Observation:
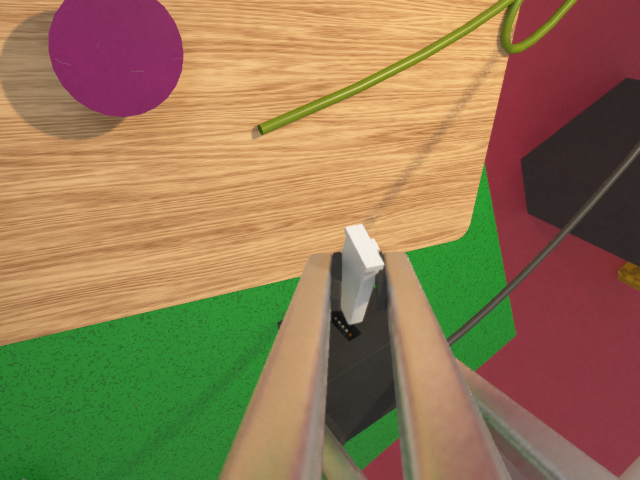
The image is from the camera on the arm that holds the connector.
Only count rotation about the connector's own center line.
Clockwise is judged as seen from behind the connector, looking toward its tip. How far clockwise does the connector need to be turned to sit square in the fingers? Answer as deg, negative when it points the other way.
21.9
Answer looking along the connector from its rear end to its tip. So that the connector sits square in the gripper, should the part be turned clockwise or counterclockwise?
Clockwise
